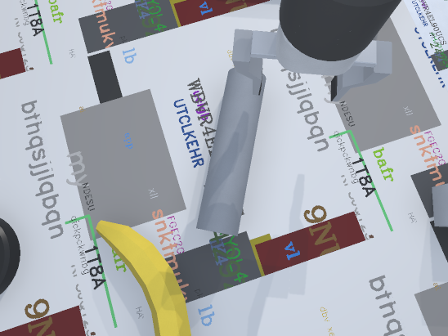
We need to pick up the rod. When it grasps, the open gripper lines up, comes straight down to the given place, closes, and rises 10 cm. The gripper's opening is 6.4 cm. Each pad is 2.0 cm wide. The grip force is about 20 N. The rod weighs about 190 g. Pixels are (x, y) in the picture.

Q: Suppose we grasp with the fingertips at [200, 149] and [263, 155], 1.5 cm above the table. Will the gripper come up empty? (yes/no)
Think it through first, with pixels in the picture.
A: Way in: clear.
The fingers overlap it by 2.5 cm from their tips.
Width at the pads: 4.1 cm
Once gripped, the pads press on it about 5° from head-on.
Weight: about 190 g
Center of mass: [232, 150], 0.1 cm horizontally from the middle of where it's gripped
The pads can hold that.
Answer: no
